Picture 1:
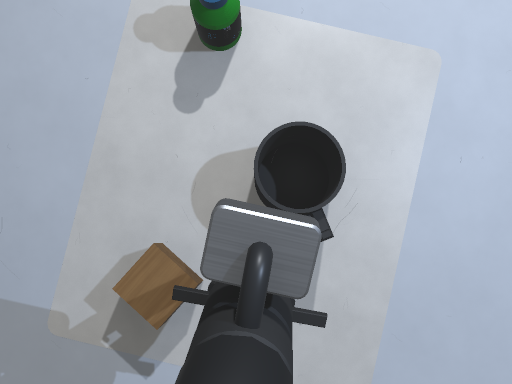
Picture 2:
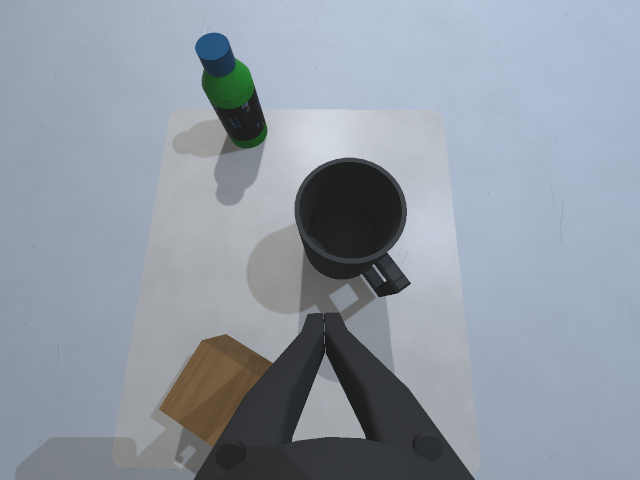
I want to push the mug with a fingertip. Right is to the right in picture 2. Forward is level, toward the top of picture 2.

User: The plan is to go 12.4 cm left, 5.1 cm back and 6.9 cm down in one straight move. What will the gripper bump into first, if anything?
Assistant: The cube
